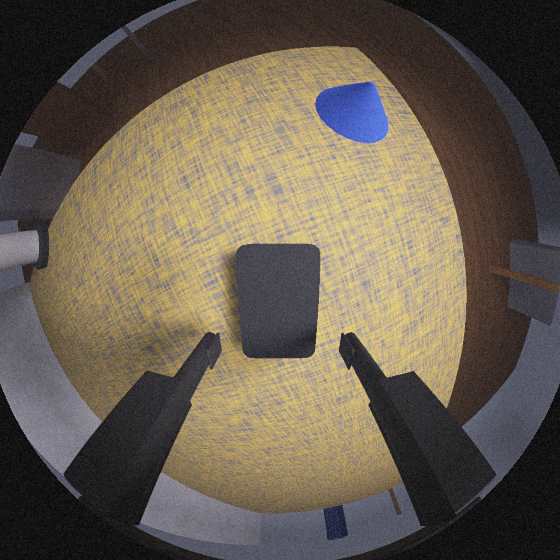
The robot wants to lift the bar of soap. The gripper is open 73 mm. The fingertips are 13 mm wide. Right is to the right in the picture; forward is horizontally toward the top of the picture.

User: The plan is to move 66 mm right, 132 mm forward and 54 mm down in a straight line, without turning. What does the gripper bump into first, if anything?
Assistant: The bar of soap
